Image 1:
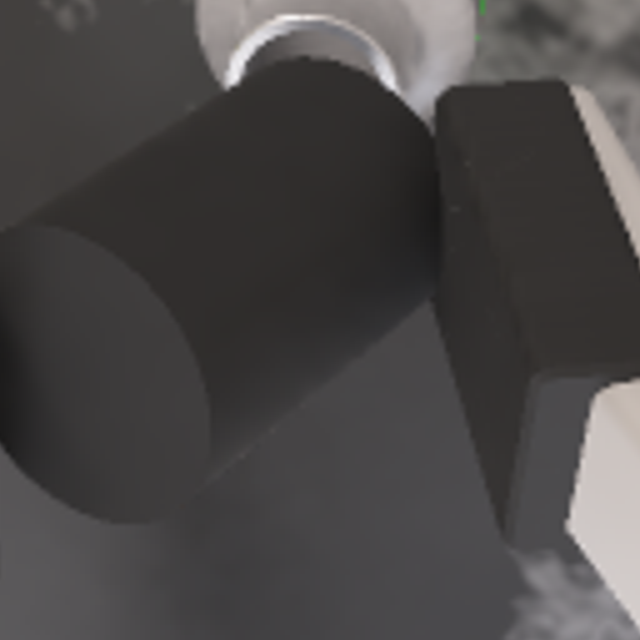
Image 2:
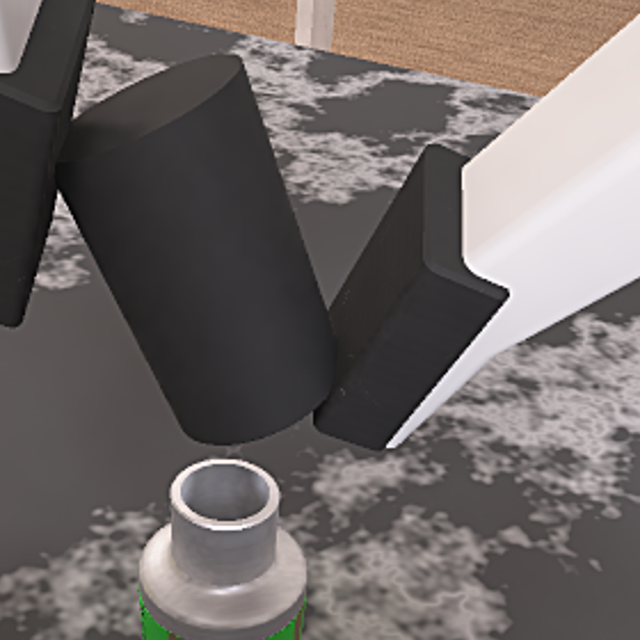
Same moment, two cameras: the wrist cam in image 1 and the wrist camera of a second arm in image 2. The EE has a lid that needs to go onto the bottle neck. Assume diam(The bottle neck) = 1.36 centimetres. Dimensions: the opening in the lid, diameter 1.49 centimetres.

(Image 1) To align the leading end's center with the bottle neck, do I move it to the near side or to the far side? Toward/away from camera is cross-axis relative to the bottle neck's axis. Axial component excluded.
far side
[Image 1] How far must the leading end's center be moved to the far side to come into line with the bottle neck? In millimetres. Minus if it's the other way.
1
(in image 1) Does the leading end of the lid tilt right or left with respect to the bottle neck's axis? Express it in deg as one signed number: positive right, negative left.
24
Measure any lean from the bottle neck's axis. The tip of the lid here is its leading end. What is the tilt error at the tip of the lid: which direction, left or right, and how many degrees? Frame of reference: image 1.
Right, 24°
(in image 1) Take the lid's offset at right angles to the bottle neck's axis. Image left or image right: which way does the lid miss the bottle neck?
Image right
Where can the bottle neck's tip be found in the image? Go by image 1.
[311, 96]
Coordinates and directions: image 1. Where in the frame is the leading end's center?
[335, 187]
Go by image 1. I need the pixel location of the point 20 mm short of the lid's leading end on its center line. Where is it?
[172, 305]
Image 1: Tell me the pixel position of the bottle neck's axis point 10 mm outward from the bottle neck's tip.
[291, 159]
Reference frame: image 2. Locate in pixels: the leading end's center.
[260, 391]
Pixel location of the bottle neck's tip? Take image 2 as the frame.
[225, 491]
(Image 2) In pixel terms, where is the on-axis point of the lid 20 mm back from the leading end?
[187, 218]
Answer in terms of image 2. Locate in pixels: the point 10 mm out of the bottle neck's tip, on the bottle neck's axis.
[226, 423]
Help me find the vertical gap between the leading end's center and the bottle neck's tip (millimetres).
14
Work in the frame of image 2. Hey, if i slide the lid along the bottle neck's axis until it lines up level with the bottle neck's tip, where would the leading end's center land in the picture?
[255, 490]
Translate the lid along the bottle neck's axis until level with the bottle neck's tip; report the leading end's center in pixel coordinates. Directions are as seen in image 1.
[360, 94]
